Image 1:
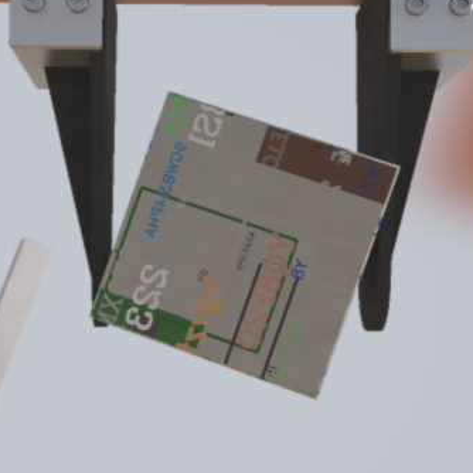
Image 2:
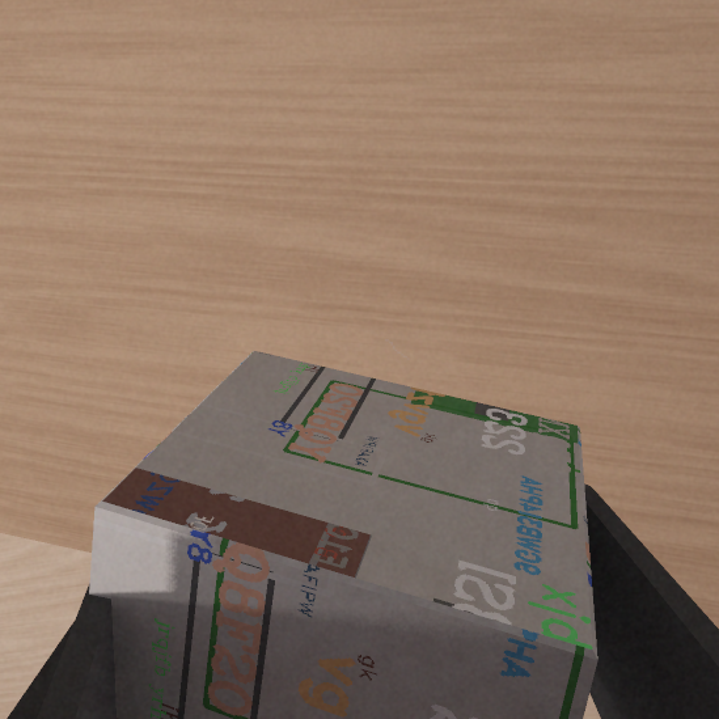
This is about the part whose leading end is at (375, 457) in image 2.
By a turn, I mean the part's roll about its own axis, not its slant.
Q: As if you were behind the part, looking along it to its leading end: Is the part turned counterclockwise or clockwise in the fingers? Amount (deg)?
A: 18.8 deg counterclockwise
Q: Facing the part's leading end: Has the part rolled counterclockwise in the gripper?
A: no
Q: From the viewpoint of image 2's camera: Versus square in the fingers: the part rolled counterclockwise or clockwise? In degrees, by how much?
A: 18.8 deg clockwise
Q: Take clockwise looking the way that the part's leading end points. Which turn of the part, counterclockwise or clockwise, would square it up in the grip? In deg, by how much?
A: 18.8 deg clockwise
